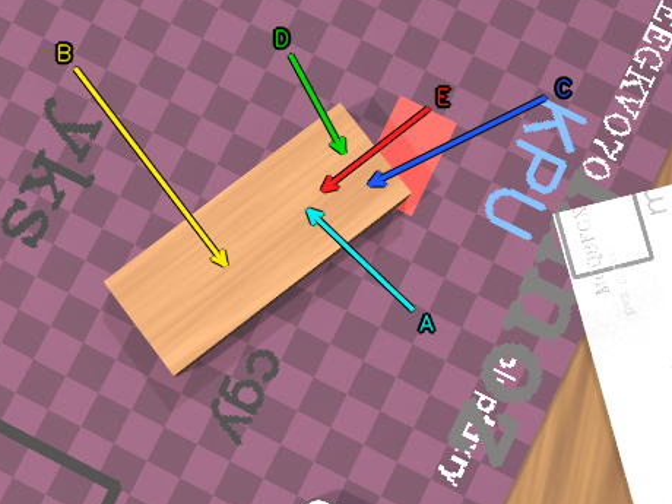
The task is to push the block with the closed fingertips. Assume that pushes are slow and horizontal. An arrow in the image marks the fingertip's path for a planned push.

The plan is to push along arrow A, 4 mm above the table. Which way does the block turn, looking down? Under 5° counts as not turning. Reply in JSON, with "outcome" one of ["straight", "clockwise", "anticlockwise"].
{"outcome": "anticlockwise"}
